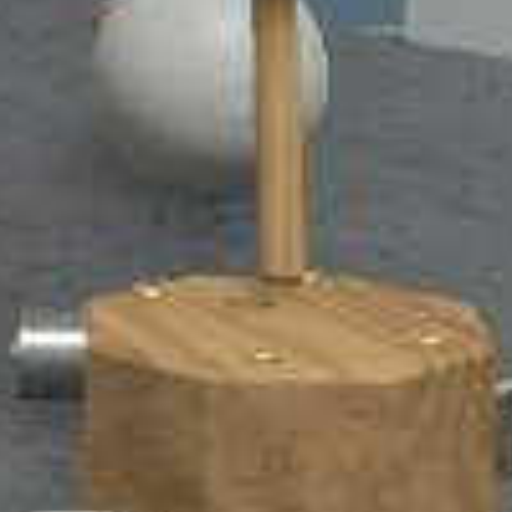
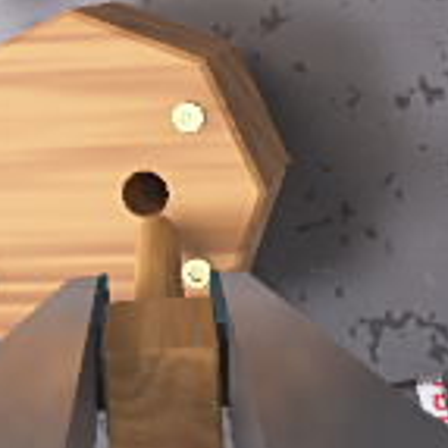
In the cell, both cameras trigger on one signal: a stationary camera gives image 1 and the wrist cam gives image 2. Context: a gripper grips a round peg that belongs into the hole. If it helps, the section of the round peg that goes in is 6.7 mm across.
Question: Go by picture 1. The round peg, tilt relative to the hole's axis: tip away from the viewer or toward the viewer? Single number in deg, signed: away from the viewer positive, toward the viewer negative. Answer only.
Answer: -12

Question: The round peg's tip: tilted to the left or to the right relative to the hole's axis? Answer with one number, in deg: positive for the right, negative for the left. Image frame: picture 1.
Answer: 2

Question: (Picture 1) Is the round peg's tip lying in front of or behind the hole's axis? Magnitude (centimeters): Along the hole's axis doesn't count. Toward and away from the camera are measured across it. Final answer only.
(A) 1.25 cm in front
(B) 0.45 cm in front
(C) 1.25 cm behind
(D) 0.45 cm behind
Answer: D

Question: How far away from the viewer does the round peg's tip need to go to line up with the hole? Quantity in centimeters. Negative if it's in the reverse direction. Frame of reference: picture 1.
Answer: -0.45
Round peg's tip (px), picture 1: x=282, y=281
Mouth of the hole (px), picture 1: x=249, y=303
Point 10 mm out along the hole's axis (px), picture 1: x=249, y=231
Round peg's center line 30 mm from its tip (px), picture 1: x=276, y=66
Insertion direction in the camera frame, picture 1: [-0.01, 1.00, -0.02]
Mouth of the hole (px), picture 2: x=145, y=194
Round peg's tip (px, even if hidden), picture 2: x=157, y=234
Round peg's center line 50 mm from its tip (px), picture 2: x=160, y=336
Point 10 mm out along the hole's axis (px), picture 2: x=131, y=205
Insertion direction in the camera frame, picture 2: [0.21, -0.13, 0.97]
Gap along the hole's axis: 0.22 cm
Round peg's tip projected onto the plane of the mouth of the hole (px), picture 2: x=160, y=232
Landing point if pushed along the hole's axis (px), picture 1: x=282, y=296
